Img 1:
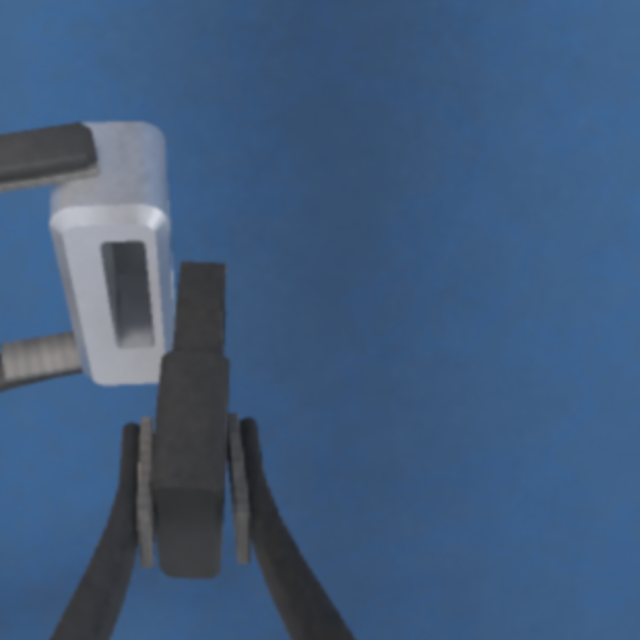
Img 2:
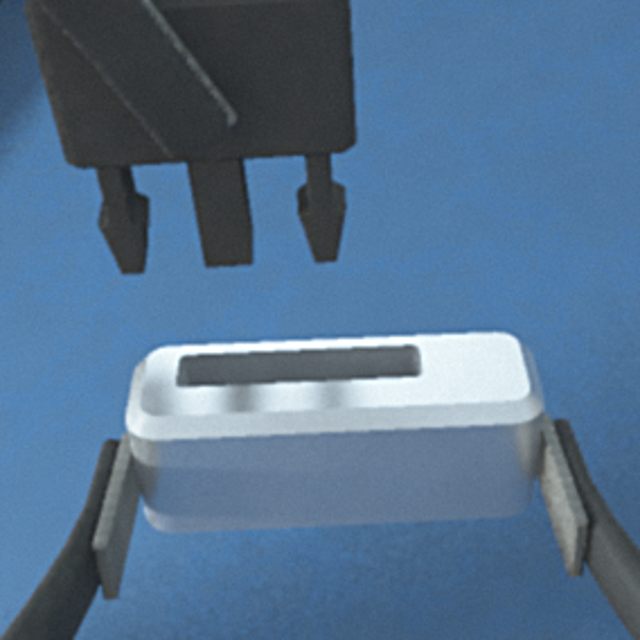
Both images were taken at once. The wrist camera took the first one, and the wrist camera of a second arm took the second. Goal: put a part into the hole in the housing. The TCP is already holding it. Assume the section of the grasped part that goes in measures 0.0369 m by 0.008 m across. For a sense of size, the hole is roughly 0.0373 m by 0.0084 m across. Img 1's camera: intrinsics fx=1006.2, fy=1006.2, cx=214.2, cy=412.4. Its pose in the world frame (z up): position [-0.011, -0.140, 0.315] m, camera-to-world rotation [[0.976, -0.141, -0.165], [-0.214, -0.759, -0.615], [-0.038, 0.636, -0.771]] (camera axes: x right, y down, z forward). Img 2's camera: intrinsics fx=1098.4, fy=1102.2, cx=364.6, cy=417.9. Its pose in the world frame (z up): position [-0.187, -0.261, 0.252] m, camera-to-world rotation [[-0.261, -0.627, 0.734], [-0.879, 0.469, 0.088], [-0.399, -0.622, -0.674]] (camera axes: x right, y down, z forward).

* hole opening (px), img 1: [129, 299]
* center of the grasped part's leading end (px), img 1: [204, 317]
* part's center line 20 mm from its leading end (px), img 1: [196, 412]
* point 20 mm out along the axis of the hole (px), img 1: [130, 387]
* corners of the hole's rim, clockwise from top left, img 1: [99, 242], [145, 240], [155, 347], [116, 349]
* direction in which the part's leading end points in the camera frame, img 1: [0.06, -0.87, 0.48]
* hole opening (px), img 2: [299, 365]
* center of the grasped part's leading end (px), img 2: [230, 252]
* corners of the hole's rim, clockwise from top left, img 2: [179, 354], [419, 343], [424, 377], [174, 388]
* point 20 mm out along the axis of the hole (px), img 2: [291, 252]
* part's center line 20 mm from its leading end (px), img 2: [212, 140]
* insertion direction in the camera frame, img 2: [0.02, 0.76, 0.65]
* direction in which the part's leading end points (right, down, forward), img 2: [0.04, 0.68, 0.73]
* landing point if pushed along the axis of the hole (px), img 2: [237, 313]
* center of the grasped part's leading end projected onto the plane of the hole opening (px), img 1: [201, 266]

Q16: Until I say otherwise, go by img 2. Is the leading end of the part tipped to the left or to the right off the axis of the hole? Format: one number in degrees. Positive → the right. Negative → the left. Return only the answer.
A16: 2

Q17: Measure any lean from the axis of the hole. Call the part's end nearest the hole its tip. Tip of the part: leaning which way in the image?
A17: Right

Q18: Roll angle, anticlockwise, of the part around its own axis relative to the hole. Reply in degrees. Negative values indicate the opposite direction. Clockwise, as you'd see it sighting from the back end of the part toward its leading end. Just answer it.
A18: 0

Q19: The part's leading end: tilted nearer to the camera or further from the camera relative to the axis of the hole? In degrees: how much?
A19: 6 degrees further

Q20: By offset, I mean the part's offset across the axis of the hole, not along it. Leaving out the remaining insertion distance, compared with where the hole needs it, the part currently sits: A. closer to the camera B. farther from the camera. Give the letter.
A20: B

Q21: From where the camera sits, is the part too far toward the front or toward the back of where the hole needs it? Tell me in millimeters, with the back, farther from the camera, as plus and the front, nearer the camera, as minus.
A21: +15.0 mm

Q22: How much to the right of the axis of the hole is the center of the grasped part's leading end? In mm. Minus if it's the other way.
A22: -9.0

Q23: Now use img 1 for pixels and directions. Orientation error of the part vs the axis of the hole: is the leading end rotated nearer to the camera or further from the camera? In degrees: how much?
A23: 1 degree further

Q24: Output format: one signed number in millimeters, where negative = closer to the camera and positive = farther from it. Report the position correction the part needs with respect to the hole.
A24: 10.4

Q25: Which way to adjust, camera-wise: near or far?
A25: Far.
